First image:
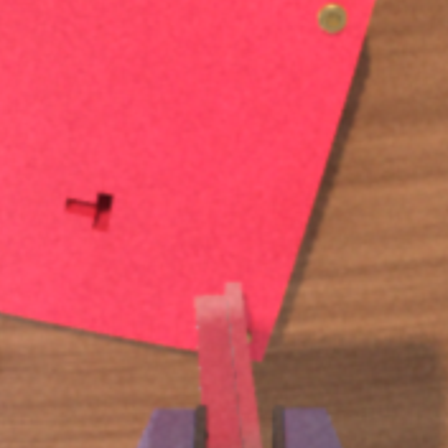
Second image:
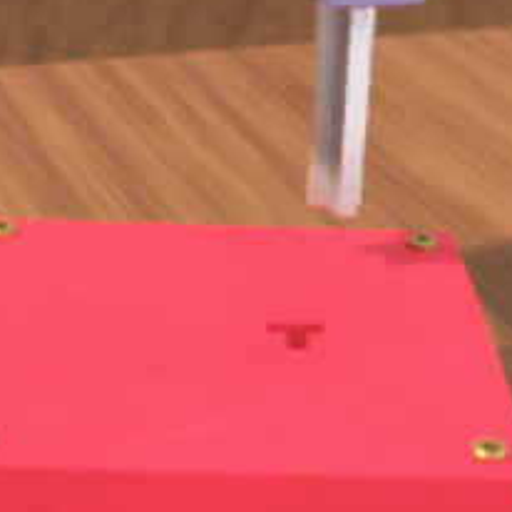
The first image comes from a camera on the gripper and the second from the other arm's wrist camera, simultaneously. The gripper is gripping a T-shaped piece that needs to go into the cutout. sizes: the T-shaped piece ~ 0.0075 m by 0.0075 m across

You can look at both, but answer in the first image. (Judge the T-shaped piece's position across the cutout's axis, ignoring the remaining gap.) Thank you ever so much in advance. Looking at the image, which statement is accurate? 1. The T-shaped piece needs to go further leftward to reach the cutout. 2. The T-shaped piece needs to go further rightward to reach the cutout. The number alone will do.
1

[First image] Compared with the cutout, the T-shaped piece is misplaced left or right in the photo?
Right

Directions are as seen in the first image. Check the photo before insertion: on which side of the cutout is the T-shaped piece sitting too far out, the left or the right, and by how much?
The right, 24 mm

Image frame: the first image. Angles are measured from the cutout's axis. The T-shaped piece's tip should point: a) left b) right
b

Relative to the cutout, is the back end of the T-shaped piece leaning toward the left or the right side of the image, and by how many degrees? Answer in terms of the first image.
Toward the right side, 5 degrees

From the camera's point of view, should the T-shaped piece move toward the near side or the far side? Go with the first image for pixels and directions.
Toward the near side.

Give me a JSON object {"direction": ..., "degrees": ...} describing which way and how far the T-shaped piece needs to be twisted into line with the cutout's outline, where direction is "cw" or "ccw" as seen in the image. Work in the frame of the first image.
{"direction": "cw", "degrees": 13}
